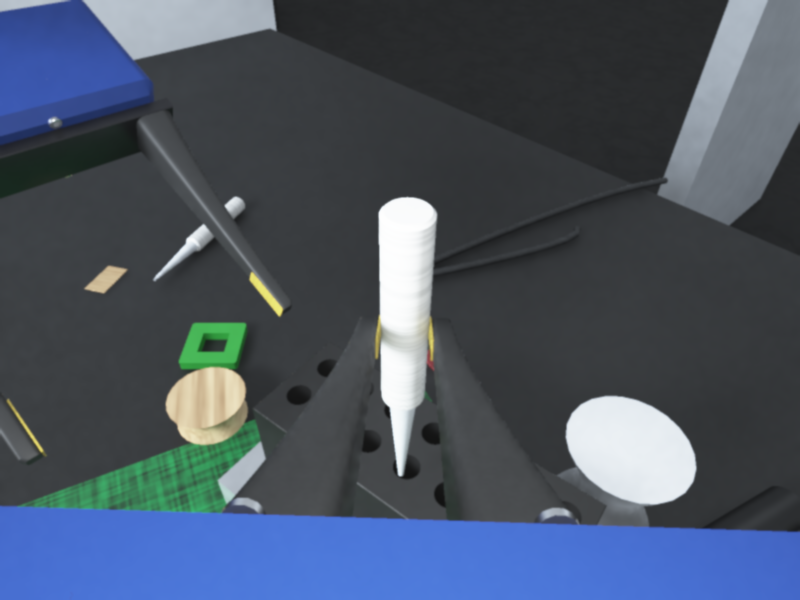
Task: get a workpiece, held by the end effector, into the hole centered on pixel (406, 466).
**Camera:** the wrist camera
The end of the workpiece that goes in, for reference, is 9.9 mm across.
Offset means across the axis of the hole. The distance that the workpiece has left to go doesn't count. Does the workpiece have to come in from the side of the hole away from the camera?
No
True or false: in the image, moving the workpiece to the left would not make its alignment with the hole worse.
False
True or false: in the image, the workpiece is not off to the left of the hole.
False
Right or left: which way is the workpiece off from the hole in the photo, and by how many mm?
Left, 2 mm
